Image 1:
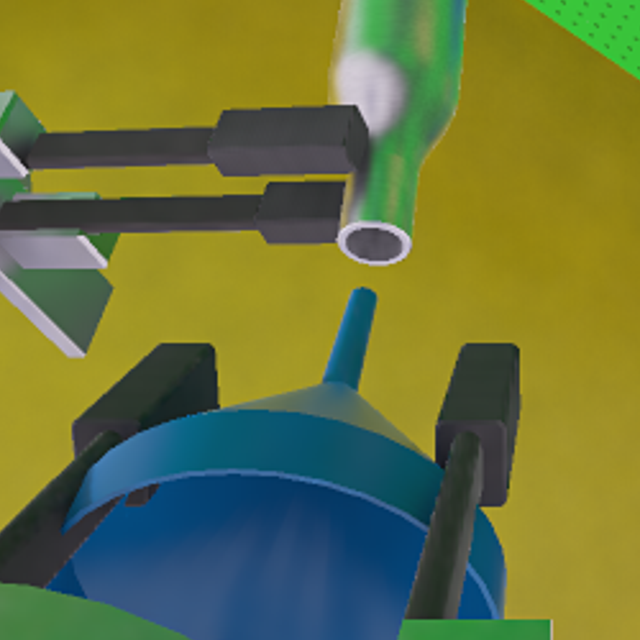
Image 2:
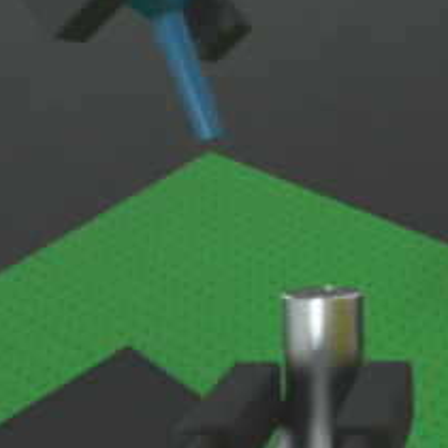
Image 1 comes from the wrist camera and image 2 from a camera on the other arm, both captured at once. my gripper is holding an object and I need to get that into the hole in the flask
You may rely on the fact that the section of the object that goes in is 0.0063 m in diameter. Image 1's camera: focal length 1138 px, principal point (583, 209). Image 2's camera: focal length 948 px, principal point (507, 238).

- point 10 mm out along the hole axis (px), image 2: (321, 241)
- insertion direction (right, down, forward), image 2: [0.01, 1.00, 0.09]
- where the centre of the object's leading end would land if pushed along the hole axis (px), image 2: (217, 286)
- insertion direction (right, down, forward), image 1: [-0.01, -0.79, 0.62]
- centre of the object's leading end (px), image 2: (212, 139)
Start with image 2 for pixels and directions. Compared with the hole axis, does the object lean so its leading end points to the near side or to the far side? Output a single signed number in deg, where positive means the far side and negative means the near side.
-7.9
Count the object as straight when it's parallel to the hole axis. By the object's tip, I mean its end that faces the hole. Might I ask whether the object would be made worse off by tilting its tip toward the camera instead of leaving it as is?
Yes
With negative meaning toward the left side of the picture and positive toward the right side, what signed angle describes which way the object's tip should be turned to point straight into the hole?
-17.9°
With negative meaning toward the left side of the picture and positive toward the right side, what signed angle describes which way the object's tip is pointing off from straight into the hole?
+17.9°
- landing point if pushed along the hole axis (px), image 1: (380, 170)
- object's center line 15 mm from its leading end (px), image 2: (186, 69)
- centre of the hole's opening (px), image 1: (374, 244)
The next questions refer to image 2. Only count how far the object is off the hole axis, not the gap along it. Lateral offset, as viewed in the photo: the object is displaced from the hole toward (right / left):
Left
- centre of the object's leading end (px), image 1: (363, 298)
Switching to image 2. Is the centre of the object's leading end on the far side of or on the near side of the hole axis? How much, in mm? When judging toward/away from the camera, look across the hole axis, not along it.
15.1 mm to the far side
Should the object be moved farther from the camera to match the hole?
No
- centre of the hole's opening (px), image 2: (322, 291)
